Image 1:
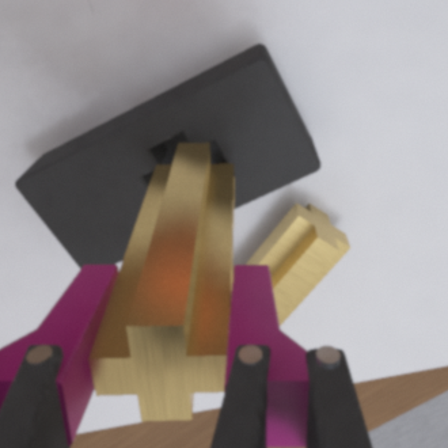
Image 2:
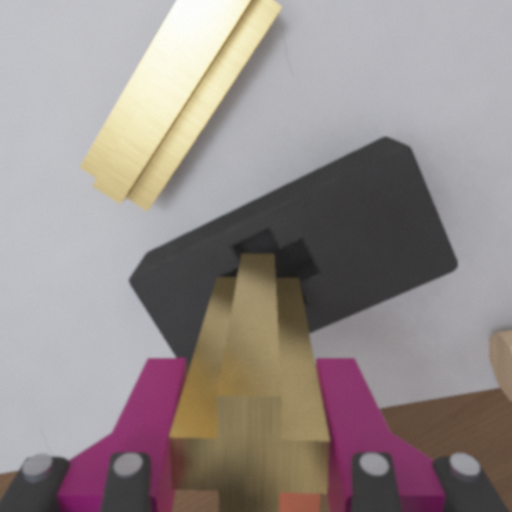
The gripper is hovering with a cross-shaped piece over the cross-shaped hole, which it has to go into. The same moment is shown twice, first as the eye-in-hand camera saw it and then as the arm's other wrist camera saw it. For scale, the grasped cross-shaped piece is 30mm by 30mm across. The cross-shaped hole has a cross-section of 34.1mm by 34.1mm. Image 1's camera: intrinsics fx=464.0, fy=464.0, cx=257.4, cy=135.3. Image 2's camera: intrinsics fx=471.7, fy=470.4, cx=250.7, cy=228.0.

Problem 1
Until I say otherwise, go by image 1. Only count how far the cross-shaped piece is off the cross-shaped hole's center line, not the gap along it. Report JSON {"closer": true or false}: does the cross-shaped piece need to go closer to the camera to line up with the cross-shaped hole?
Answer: {"closer": false}
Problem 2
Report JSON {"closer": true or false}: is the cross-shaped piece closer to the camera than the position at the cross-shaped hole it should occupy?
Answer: {"closer": true}
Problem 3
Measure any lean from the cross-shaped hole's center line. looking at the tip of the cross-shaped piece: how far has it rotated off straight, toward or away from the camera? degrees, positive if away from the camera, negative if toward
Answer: -3°
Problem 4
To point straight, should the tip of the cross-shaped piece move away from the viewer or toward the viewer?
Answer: away
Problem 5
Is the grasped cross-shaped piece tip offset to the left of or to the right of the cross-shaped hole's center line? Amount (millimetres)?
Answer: Right, 3.8 mm
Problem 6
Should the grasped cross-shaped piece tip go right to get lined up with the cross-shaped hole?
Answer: No
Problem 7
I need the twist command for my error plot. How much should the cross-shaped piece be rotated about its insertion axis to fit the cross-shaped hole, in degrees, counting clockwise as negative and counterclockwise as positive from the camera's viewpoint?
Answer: 27°
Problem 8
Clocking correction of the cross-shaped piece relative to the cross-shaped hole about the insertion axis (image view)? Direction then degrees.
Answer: CCW 27 deg
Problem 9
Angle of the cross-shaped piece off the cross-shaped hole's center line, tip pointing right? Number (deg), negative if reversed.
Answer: -1
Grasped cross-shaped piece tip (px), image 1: (196, 177)
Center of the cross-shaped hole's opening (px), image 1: (186, 175)
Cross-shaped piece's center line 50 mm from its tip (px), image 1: (181, 262)
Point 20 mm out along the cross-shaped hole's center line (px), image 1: (180, 199)
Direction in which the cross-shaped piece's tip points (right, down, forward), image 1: [-0.03, -0.42, 0.91]
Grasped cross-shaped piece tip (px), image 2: (257, 292)
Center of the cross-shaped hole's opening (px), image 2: (270, 275)
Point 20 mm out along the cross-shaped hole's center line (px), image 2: (271, 298)
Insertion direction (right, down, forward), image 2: [0.02, -0.30, 0.95]
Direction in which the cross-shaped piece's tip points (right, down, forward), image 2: [0.03, -0.24, 0.97]
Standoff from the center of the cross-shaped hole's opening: 8.4 mm
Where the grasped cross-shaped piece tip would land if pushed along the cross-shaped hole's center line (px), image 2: (257, 283)
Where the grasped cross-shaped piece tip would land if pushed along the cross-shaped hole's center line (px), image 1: (198, 168)
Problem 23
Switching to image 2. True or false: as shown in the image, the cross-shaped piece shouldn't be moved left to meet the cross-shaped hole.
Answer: True
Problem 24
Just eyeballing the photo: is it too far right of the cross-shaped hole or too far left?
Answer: It's too far left.
